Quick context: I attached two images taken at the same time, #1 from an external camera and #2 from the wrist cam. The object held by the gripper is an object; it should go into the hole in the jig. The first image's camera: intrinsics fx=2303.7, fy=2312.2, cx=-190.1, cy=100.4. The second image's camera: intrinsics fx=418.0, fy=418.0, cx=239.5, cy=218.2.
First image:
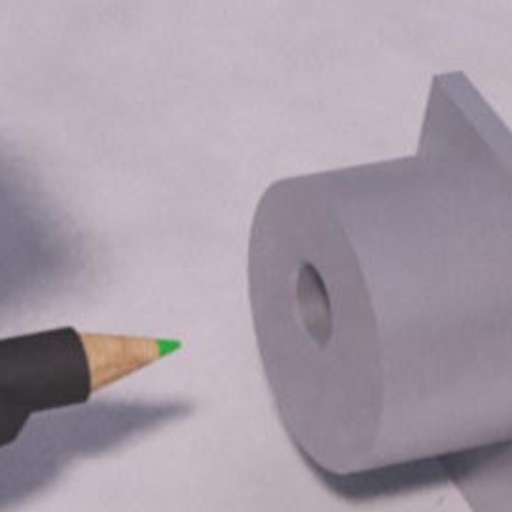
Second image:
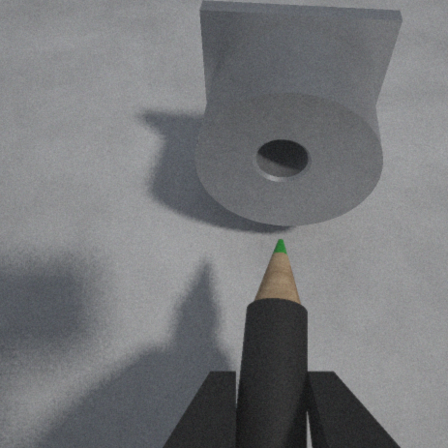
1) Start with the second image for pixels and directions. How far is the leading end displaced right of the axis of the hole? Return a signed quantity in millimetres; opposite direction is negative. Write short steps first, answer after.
Leading end at (280, 240), hole at (281, 161)
Gap along the axis ≈ 29.0 mm
Pushed straight in, it lands at (284, 168)
Its miss has a component of 3.3 px right
Scale that way ≈ 3.07 px/mm
Offset = 3.3 / 3.07 = 1.1 mm
=> 1.1

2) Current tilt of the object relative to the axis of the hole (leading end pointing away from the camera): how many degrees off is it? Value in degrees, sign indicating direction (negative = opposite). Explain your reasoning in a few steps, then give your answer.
If it were straight, the object would be seen about 55° from end-on
It's seen about 55° from end-on
Its rear end leans 55 - 55 = 0°
=> 0

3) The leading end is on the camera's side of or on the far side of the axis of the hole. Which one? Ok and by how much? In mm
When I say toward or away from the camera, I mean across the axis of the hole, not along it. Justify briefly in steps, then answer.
The second image: leading end at (280, 240), hole at (281, 161)
The first image: leading end at (179, 344), hole at (310, 305)
Let g be the gap along the axis, d the offset away from the second image's camera, and s the offset to the right in the second image
s ≈ 1.1 mm
In the second image it looks 22.4 mm out along the axis: 0.7 g + 0.71 d = 22.4
In the first image it looks 2.8 mm across the axis (down is positive): 0.71 d + 0.7 s = 2.8
Solving: g = 29.1 mm, d = 2.9 mm
=> 2.9 mm to the far side

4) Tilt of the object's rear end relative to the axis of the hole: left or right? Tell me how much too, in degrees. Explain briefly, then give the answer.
Leading end at (280, 240)
50 mm back along its center line: (270, 431)
If it were straight, that would be at (270, 431)
The difference has a component of 0.0 px left
At about 4.67 px/mm, that's 0.0 / 4.67 = 0.0 mm
Its rear end leans asin(0.0 / 50) = 0° that way
=> 0°
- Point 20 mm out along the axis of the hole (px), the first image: (220, 322)
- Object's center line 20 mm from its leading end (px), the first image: (87, 362)
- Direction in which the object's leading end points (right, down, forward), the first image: [0.96, -0.16, 0.22]
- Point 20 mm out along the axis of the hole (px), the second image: (278, 209)
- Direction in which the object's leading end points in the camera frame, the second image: [0.10, -0.79, 0.60]
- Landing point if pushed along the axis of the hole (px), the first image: (310, 318)

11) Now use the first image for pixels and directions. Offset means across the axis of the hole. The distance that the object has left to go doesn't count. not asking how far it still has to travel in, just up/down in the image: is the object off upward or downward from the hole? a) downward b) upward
a

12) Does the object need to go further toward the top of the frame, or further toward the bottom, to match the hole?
Further toward the top
